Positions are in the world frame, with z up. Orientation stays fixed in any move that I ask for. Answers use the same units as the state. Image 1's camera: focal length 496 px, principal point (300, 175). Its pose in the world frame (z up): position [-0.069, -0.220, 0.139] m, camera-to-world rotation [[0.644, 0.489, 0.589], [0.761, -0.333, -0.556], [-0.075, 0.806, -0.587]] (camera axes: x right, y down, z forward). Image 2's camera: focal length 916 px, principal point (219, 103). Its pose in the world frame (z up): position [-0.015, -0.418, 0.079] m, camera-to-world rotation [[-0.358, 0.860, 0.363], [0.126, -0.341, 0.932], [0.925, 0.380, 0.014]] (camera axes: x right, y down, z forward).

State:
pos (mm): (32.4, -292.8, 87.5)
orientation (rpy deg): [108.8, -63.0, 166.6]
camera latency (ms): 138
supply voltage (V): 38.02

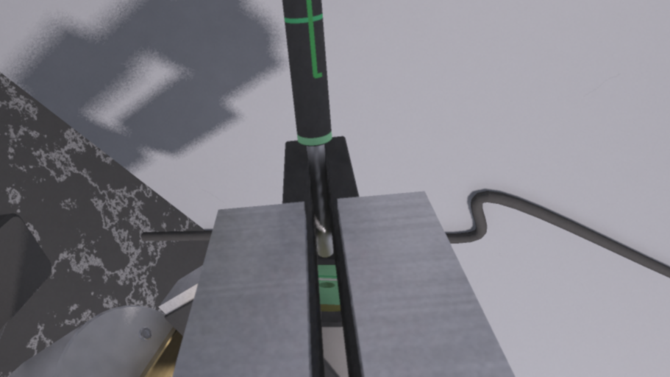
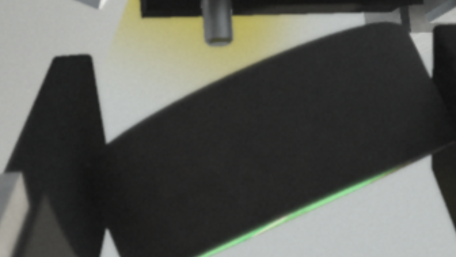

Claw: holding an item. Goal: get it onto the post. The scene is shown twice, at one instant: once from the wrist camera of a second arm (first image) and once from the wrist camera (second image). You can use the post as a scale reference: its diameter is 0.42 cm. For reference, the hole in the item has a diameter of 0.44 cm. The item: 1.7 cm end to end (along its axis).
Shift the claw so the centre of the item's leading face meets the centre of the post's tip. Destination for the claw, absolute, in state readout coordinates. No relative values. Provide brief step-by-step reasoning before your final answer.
Now at (32.4, -292.8, 87.5)
Move by (-5.2, 3.2, -6.2)
x: 32.4 - 5.2 = 27.2
y: -292.8 + 3.2 = -289.6
z: 87.5 - 6.2 = 81.3
=> (27.2, -289.6, 81.3)
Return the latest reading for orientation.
[108.8, -63.0, 166.6]
